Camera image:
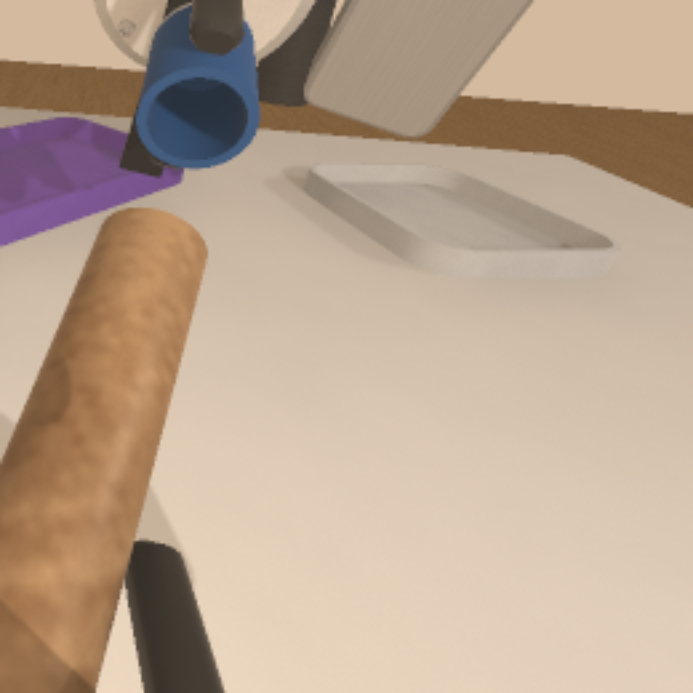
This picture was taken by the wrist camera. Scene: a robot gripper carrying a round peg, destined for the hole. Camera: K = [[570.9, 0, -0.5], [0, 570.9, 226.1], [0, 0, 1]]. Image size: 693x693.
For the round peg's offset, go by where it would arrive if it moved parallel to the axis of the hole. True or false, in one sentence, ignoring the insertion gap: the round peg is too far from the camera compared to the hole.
True, it is too far from the camera.
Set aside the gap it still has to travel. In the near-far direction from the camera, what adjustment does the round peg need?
Move it nearer the camera.
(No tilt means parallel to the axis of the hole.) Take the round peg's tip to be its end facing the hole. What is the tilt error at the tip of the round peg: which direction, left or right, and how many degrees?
Right, 9°
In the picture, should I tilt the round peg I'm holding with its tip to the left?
Yes
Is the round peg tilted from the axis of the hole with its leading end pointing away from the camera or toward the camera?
Toward
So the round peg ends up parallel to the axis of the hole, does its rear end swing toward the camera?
Yes
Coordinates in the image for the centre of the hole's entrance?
[196, 121]
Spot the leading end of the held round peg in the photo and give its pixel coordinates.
[151, 246]
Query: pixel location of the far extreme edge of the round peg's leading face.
[150, 279]
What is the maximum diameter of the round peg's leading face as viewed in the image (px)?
111 px
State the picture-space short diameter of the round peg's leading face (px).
69 px
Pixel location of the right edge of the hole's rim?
[247, 123]
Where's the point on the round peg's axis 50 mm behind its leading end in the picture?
[39, 575]
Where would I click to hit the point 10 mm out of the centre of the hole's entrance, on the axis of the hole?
[194, 150]
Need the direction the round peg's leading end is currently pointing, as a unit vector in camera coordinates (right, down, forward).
[0.40, -0.70, 0.59]
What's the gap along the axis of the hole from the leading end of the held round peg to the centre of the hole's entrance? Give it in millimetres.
31 mm
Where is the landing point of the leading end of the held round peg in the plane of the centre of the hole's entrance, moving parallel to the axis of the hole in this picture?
[165, 139]
